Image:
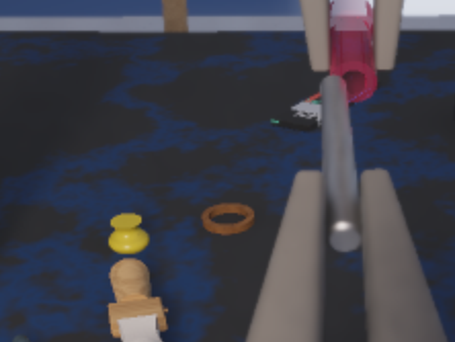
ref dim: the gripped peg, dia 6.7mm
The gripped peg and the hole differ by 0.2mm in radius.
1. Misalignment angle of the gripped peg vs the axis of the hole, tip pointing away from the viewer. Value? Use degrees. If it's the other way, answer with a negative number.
+2
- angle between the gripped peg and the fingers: 3 degrees
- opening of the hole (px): (353, 82)
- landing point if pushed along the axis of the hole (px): (333, 75)
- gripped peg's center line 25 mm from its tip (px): (336, 134)
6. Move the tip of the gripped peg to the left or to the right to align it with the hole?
right
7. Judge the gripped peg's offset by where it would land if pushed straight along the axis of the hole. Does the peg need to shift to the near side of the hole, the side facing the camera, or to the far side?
far
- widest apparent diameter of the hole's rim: 27 px
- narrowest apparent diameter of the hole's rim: 23 px
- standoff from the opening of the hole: 6 mm
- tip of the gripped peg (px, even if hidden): (333, 85)
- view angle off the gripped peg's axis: 26 degrees
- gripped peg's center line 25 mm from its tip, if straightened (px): (332, 137)
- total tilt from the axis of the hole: 3 degrees
